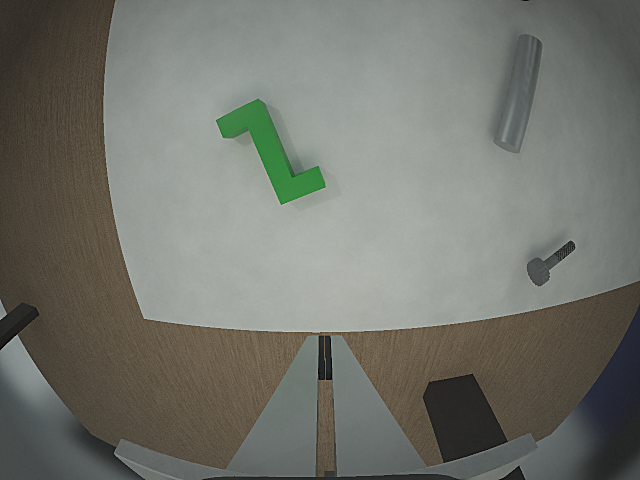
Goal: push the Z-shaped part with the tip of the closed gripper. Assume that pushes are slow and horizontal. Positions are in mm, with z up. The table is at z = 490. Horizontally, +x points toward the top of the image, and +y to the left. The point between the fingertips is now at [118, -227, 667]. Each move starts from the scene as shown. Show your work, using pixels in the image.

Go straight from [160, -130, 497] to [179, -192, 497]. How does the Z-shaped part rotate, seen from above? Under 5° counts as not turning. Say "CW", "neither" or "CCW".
Center of mass: [272, 151]
Path: [225, 180] to [285, 158]
Looking along the push, its line passes 11 mm right of the center of mass.
Pushing on the right turns it counterclockwise.
Answer: CCW

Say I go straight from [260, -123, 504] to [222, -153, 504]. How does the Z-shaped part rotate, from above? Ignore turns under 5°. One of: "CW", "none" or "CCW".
Center of mass: [272, 151]
Path: [213, 82] to [242, 116]
The line of the push goes through the center of mass.
That leaves almost no lever to turn it.
Answer: none
